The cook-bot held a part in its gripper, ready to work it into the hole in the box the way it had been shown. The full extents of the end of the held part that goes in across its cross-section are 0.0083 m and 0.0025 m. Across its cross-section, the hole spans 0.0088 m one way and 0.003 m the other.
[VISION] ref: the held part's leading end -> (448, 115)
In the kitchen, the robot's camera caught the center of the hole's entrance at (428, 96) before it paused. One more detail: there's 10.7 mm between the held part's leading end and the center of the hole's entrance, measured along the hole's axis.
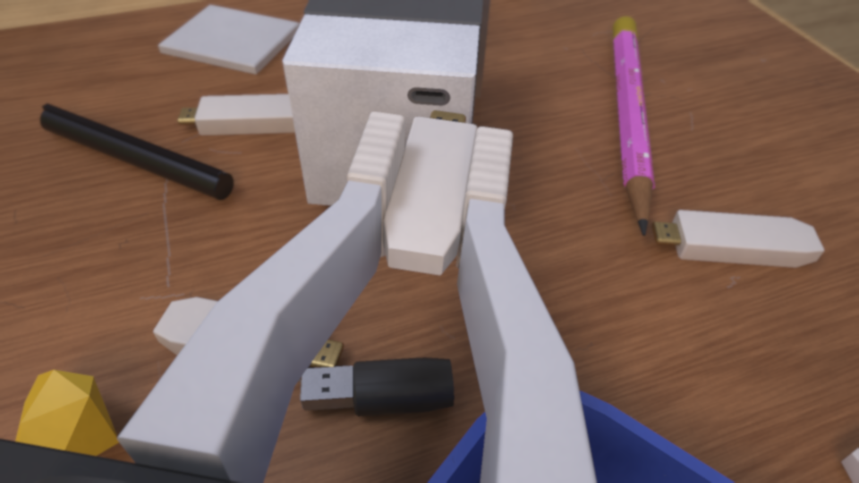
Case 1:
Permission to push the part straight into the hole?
No. Tilt the part's back end 3 deg to the right, pivoting on its leading end. Roll it 2 deg anticlockwise, as seen from its back end. Move the part 5 mm to the left and 3 mm further from the camera. Then guide it straight in.

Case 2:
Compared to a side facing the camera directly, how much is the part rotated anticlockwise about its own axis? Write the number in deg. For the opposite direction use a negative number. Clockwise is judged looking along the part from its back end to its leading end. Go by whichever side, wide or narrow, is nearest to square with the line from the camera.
6
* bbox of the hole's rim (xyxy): [411, 90, 446, 102]
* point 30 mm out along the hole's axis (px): (415, 176)
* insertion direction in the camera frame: [0.09, -0.73, 0.67]
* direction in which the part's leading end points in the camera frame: [0.15, -0.70, 0.70]
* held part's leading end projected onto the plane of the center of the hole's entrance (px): (451, 89)
